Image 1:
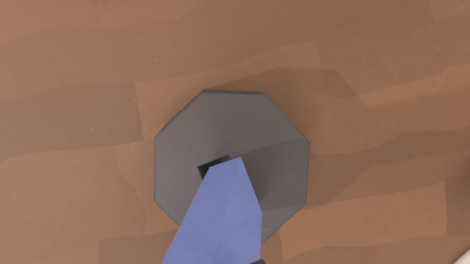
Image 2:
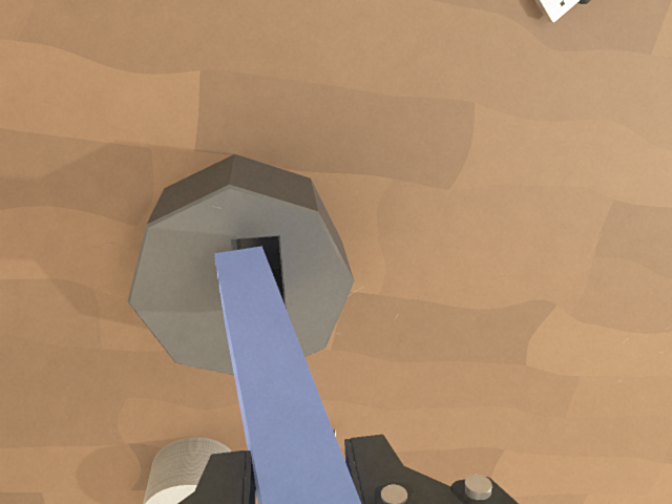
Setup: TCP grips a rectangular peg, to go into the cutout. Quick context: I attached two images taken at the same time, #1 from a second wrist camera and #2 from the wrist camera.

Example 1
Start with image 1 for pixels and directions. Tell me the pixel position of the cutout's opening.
(224, 188)
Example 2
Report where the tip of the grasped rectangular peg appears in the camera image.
(236, 190)
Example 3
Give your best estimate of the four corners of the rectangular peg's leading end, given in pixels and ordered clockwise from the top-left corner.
(209, 167), (240, 156), (262, 213), (231, 223)
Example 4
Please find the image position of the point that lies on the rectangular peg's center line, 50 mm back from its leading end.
(223, 241)
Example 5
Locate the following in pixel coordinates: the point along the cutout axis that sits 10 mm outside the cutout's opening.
(224, 195)
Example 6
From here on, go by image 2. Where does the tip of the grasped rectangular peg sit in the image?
(243, 288)
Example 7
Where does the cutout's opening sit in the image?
(259, 275)
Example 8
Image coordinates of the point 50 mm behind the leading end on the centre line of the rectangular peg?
(268, 381)
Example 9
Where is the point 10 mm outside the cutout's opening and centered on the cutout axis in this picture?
(259, 290)
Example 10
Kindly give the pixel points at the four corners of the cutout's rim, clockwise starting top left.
(232, 240), (278, 236), (285, 308), (241, 312)
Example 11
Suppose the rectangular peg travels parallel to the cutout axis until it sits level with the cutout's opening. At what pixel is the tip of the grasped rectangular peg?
(244, 276)
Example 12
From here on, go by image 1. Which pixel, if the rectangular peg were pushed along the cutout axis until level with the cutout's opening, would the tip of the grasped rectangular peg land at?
(234, 185)
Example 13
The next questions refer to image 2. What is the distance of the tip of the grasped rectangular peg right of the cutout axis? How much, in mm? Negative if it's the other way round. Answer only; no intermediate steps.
-5
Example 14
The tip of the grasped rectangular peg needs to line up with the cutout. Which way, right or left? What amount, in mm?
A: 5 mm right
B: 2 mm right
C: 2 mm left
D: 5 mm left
A
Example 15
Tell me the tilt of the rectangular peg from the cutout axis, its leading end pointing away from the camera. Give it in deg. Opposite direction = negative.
2
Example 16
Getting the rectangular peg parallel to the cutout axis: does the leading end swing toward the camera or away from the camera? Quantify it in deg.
toward, 2°
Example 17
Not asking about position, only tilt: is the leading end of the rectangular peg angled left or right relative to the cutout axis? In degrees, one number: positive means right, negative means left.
-9
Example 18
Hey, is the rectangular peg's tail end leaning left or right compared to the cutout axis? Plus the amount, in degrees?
right, 9°
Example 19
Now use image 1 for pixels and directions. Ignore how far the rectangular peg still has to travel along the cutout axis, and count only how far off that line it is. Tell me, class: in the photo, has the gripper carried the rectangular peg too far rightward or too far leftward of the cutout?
It has carried it too far rightward.
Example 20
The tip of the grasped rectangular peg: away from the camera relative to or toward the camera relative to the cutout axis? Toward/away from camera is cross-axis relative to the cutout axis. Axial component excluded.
toward
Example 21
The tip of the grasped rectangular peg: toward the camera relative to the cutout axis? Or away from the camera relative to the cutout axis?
toward
